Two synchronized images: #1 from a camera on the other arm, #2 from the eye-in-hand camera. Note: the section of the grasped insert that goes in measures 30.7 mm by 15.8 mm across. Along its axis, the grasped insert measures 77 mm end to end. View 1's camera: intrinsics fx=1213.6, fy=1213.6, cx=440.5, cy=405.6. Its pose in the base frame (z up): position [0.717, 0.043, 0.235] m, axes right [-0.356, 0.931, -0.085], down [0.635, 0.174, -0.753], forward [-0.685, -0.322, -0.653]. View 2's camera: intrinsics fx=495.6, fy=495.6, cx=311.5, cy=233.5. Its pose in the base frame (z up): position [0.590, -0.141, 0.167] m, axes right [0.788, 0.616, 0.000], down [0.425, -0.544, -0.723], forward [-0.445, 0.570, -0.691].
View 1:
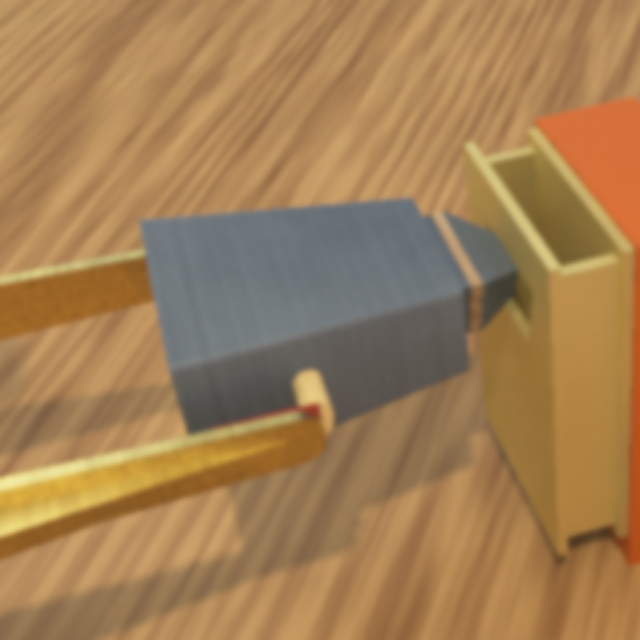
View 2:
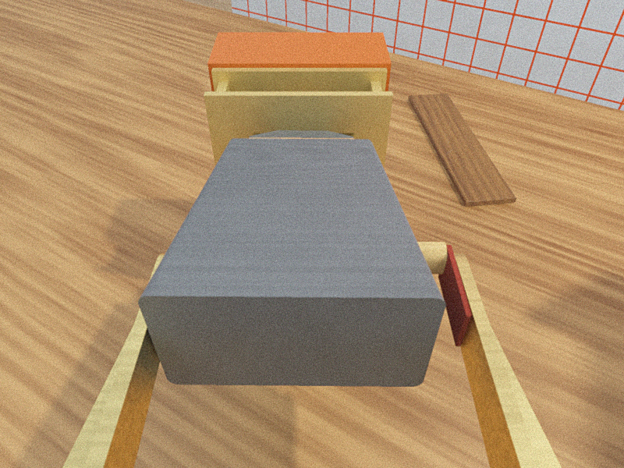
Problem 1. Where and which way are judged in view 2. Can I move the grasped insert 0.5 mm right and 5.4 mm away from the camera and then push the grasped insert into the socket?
Yes. It's already straight, so go ahead.
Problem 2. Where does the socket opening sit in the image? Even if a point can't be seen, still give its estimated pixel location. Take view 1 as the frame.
(509, 285)
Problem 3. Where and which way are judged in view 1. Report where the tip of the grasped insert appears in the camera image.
(507, 265)
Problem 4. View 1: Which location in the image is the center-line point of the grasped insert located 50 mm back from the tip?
(290, 316)
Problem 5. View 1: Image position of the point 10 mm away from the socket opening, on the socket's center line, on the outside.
(468, 296)
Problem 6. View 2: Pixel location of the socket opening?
(303, 155)
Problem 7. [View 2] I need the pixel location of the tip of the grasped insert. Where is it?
(302, 141)
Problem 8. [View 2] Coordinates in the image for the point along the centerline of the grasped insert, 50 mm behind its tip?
(297, 253)
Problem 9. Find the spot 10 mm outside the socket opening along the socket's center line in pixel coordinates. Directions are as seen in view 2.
(303, 173)
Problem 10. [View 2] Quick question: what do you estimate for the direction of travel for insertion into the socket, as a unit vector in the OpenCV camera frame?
[0.00, -0.69, 0.72]
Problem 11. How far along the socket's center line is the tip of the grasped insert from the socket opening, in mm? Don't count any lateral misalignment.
0.3 mm
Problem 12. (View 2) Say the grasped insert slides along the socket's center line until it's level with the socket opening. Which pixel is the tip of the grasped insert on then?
(302, 141)
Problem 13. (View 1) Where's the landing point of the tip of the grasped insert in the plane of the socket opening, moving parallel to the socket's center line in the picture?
(508, 265)
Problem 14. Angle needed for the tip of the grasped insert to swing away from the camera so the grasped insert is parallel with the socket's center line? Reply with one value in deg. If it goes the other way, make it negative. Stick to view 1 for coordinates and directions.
0
